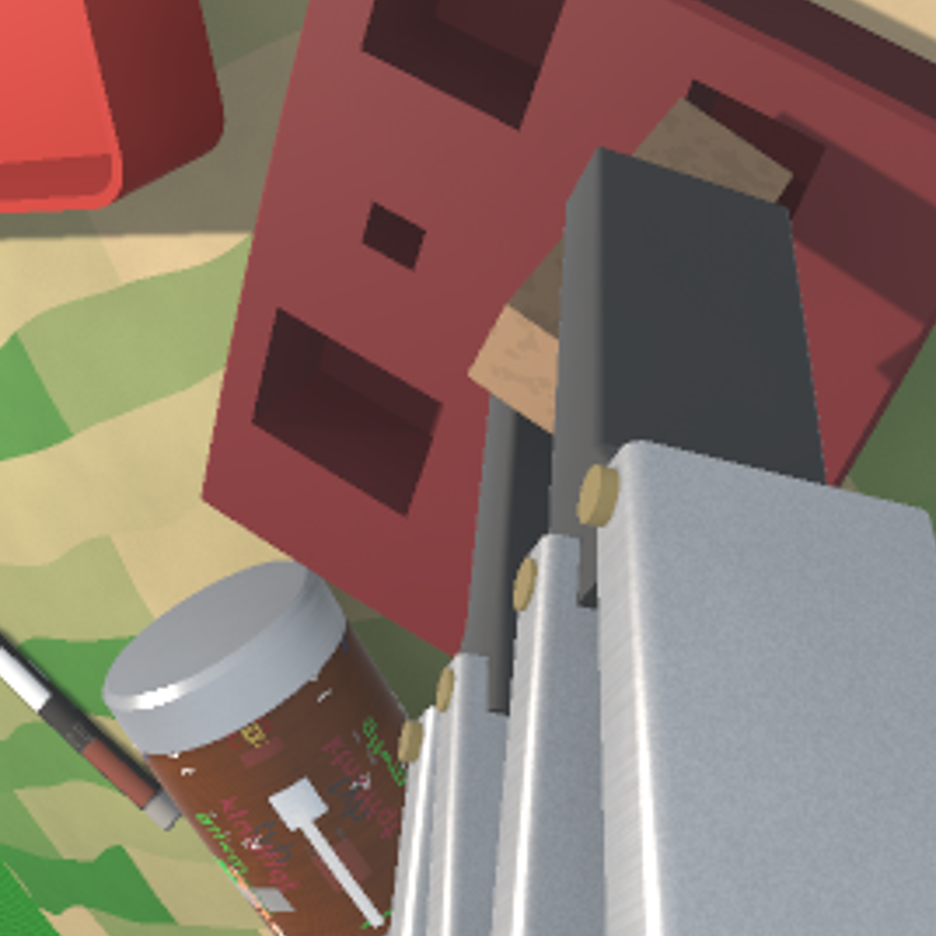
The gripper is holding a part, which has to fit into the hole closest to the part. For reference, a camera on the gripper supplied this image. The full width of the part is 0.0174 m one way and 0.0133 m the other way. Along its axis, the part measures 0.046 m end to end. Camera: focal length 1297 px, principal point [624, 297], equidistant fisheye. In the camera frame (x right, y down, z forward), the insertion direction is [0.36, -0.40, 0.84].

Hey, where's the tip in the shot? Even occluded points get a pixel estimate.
[714, 169]
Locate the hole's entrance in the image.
[737, 161]
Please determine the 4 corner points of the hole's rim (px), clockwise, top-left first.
[693, 78], [827, 146], [780, 243], [652, 177]
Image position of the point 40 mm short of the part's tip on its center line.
[579, 353]
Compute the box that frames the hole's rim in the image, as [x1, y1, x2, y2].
[652, 78, 827, 243]
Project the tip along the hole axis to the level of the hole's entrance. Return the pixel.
[730, 153]
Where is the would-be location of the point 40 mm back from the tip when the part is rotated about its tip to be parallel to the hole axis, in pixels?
[598, 289]
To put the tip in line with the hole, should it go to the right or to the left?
Right
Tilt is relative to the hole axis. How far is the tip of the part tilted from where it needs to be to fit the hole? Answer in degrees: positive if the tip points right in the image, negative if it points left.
+4.0°
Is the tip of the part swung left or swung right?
It's swung right.
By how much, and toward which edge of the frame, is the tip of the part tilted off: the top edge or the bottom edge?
12.3° toward the top edge
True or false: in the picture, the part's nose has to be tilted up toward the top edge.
False
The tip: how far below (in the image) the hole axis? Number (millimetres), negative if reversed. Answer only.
-1
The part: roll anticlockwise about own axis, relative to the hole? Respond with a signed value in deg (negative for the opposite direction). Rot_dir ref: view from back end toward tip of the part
-9.7
